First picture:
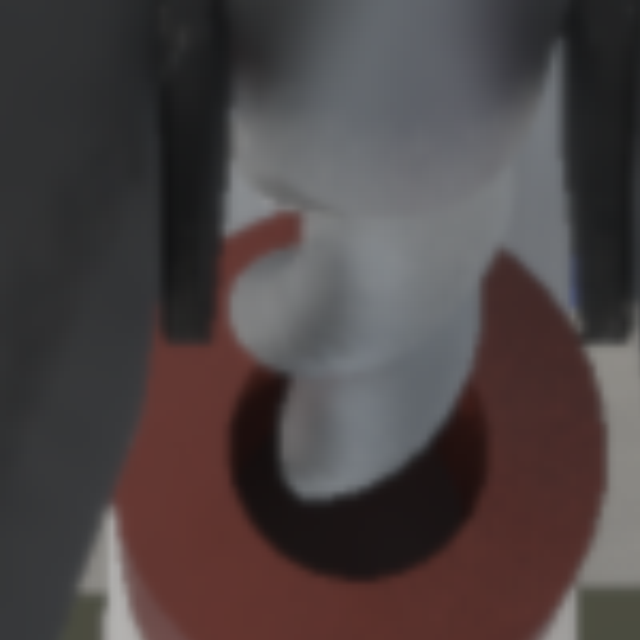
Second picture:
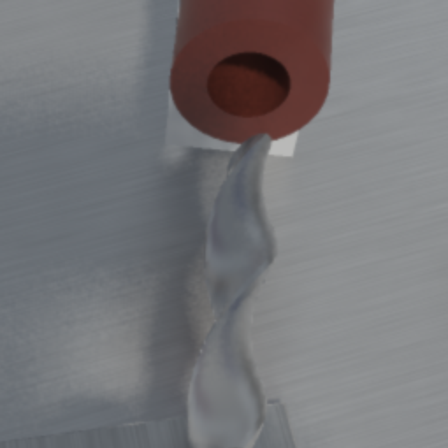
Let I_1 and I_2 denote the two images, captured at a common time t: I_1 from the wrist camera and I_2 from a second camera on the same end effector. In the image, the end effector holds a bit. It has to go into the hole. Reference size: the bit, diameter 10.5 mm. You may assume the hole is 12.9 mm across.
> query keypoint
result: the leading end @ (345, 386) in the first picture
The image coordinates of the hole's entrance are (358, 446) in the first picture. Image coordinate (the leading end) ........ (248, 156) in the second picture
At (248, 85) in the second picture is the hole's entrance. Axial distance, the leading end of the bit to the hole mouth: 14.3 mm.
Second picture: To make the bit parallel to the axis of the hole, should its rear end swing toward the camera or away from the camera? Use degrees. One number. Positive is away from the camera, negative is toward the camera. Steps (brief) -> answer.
Leading end at (248, 156)
30 mm back along its center line: (234, 322)
If it were straight, that would be at (233, 322)
The difference has a component of 0.1 px toward the camera
At about 4.31 px/mm, that's 0.1 / 4.31 = 0.0 mm
Its rear end leans asin(0.0 / 30) = 0° that way
So: 0

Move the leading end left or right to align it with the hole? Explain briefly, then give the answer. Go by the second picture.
Leading end at (248, 156), hole at (248, 85)
Gap along the axis ≈ 14.3 mm
Pushed straight in, it lands at (255, 86)
Its miss has a component of 6.9 px right
Scale that way ≈ 6.54 px/mm
Offset = 6.9 / 6.54 = 1.1 mm
So: Left

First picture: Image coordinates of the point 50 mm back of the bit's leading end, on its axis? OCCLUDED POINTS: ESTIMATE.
(383, 87)

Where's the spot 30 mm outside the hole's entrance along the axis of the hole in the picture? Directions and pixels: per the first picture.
(381, 311)

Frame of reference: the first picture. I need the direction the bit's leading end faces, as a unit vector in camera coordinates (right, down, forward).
[-0.04, 0.41, 0.91]

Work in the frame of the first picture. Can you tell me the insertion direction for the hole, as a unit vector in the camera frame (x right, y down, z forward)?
[-0.04, 0.42, 0.91]

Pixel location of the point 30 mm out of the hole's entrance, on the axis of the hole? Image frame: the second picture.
(233, 239)

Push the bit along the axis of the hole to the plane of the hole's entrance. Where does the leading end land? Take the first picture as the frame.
(336, 445)
